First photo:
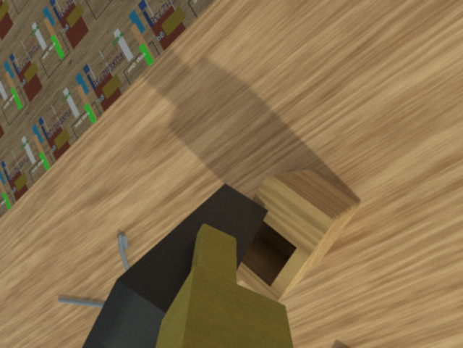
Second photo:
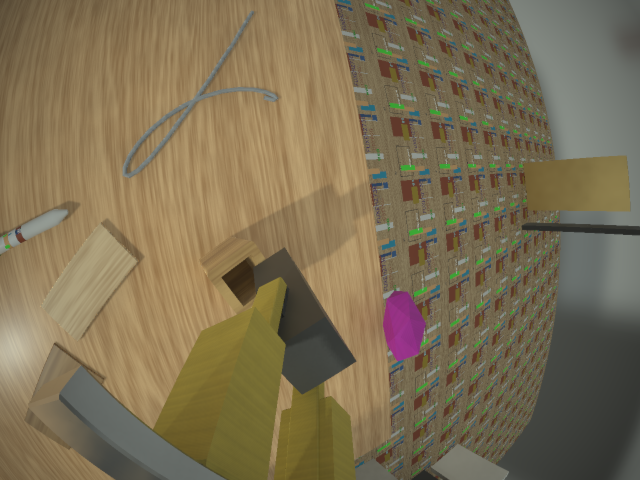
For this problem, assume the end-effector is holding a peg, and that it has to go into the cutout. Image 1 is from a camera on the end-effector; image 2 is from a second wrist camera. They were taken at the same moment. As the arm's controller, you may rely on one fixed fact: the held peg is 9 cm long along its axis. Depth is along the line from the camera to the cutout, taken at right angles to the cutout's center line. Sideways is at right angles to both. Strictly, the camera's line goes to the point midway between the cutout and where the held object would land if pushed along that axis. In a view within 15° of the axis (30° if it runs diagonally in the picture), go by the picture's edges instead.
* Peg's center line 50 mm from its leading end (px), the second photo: [292, 307]
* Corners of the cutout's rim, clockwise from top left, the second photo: [221, 277], [251, 254], [272, 283], [243, 306]
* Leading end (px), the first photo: [234, 216]
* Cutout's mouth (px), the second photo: [247, 280]
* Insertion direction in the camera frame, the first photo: [0.48, -0.06, 0.87]
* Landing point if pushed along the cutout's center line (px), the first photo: [239, 215]
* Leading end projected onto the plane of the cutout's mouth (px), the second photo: [276, 270]
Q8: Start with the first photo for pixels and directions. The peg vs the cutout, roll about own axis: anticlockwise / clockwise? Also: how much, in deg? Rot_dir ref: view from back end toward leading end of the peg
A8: 0°
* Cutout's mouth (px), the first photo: [263, 250]
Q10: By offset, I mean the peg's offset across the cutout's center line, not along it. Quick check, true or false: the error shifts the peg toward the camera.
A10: False
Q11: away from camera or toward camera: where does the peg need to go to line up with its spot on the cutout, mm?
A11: toward camera, 3.7 mm
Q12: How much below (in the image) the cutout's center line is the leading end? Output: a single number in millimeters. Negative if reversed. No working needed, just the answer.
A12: -19.0
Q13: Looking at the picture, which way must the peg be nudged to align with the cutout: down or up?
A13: Down
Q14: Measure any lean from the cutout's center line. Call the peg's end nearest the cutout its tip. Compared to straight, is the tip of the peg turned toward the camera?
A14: No
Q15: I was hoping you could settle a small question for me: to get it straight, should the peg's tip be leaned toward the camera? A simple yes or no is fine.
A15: Yes
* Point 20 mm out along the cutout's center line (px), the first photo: [242, 262]
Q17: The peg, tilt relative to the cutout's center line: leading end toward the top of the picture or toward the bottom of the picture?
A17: Up
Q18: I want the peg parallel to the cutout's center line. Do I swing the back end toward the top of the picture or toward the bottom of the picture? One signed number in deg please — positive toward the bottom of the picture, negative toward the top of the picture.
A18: -14
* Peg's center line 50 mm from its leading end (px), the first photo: [196, 266]
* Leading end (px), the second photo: [278, 272]
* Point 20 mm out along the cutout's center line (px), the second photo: [256, 287]
